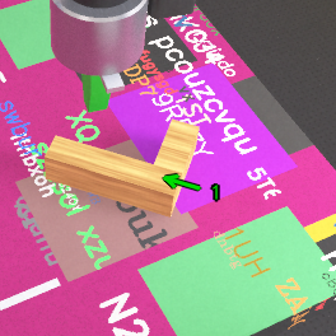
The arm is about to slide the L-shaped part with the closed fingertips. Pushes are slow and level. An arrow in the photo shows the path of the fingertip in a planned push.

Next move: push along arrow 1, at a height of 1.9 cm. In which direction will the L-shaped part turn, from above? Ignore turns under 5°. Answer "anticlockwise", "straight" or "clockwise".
straight

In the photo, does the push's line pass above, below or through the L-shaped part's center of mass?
Through it

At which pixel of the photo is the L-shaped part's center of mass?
(133, 169)

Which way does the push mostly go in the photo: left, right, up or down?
left

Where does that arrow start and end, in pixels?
From (198, 188) to (165, 178)
